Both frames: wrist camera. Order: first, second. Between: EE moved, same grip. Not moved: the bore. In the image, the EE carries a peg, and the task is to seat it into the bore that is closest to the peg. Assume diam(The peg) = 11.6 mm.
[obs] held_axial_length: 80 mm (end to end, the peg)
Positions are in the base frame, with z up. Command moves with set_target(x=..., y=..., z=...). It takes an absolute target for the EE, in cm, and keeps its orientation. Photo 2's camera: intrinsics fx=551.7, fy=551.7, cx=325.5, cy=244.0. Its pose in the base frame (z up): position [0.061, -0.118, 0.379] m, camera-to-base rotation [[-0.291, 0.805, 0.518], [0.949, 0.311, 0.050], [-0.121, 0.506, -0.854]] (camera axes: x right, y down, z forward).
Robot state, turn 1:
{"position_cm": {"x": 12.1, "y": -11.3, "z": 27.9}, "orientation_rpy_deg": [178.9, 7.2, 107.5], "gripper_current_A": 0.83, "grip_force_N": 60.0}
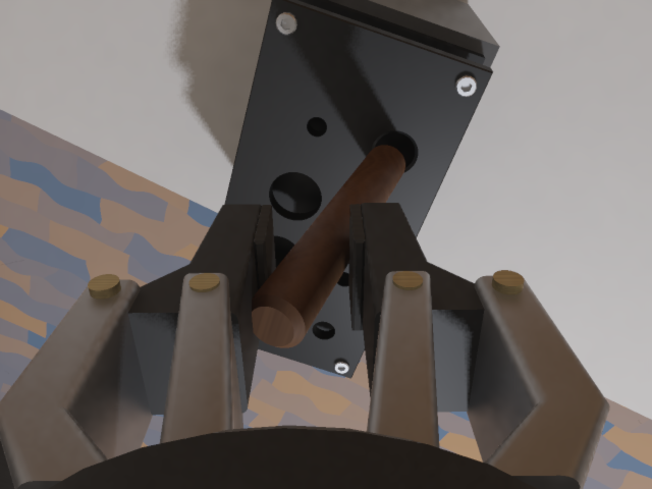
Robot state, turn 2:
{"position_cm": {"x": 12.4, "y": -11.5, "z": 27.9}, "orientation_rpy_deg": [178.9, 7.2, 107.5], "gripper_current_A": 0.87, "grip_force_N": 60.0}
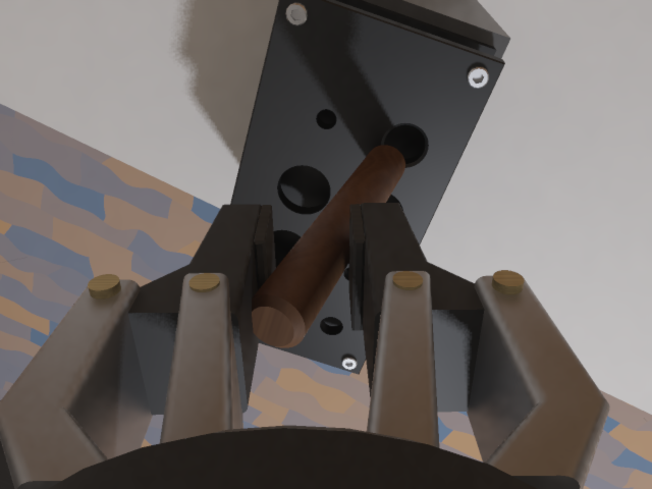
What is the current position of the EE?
{"x": 12.4, "y": -11.5, "z": 27.9}

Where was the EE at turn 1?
{"x": 12.1, "y": -11.3, "z": 27.9}

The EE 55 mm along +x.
set_target(x=17.9, y=-11.5, z=27.9)
